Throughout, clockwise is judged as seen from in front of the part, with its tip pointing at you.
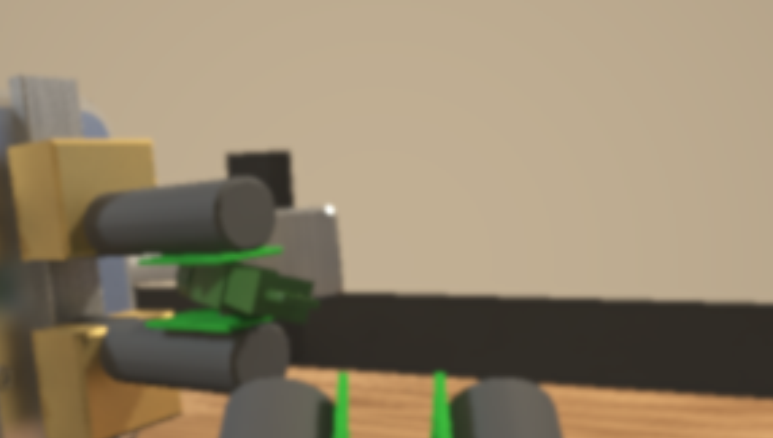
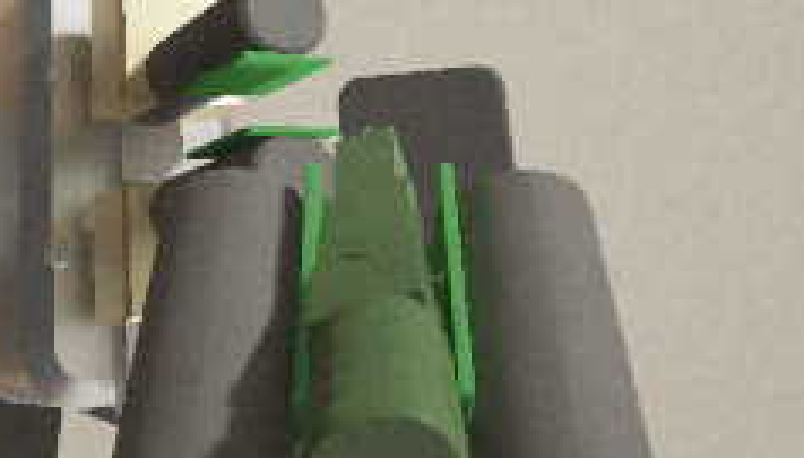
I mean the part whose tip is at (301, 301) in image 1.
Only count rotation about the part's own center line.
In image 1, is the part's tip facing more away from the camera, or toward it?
toward

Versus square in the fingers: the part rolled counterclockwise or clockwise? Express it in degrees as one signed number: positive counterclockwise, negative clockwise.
-19

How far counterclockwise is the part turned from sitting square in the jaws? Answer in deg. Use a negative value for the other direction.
-19
